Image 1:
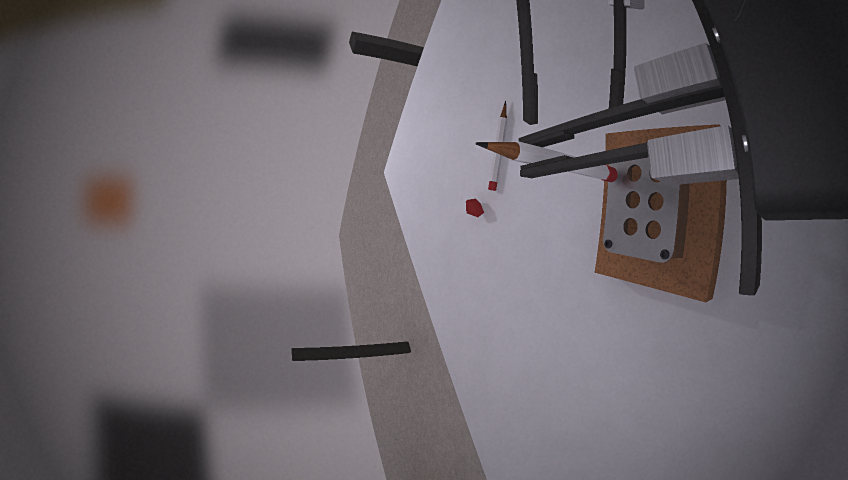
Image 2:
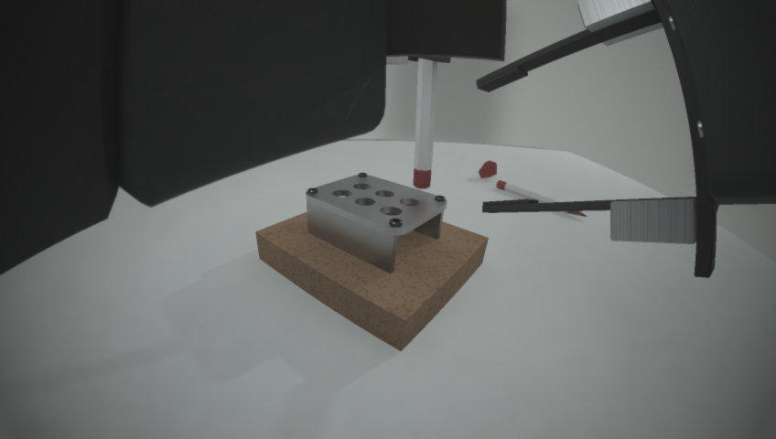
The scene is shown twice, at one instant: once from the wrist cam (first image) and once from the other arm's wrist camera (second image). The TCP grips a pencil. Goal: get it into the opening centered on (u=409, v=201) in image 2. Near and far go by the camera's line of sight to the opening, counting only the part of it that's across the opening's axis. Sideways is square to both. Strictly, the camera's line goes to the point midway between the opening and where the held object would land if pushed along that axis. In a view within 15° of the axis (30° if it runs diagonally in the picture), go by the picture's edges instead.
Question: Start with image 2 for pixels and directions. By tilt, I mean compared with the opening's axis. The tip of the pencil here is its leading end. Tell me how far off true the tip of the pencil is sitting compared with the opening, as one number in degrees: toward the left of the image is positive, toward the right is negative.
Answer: -2°
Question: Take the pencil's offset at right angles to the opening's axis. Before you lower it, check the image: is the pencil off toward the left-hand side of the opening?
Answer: No
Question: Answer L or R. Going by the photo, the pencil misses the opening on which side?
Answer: R
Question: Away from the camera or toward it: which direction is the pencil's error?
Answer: Away from the camera.
